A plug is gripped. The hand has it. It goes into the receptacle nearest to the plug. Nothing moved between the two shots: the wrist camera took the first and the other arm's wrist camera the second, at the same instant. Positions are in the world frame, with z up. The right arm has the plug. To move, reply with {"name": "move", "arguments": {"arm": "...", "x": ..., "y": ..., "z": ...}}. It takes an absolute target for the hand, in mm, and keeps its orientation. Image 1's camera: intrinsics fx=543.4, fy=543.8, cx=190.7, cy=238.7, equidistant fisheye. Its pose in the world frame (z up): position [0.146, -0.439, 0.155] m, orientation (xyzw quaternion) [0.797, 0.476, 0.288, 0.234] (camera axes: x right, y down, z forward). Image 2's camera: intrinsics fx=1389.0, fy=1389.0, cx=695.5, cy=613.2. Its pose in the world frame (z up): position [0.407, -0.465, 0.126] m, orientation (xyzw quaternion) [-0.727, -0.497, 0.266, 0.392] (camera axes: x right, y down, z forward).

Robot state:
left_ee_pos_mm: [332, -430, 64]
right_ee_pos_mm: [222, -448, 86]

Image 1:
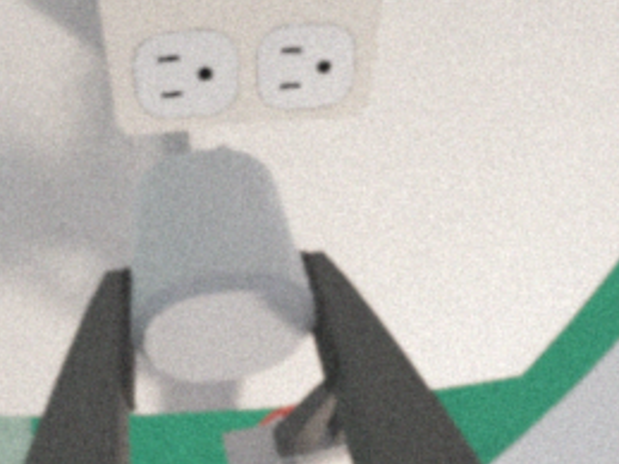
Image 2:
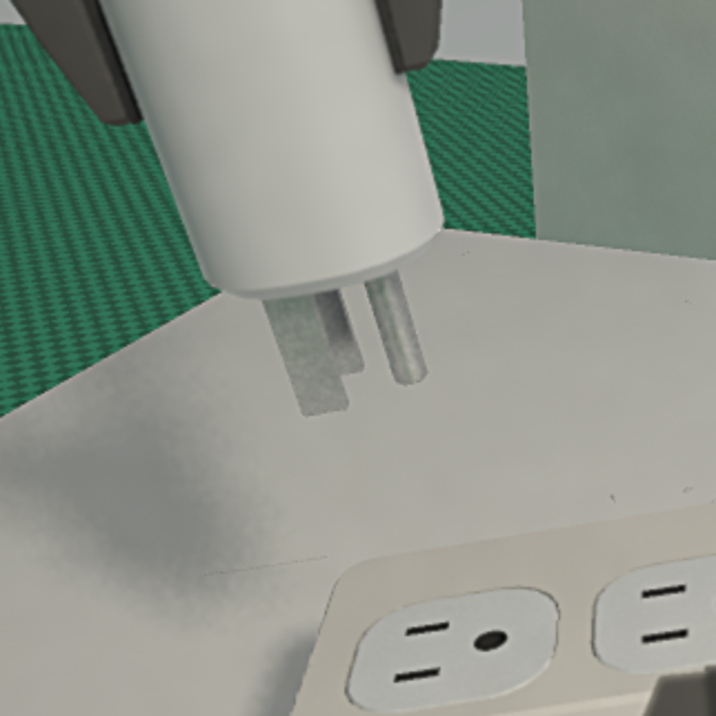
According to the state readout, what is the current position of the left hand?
[332, -430, 64]
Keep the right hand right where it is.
{"name": "move", "arguments": {"arm": "right", "x": 222, "y": -448, "z": 86}}
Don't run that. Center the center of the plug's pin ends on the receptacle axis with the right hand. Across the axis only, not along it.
{"name": "move", "arguments": {"arm": "right", "x": 222, "y": -448, "z": 86}}
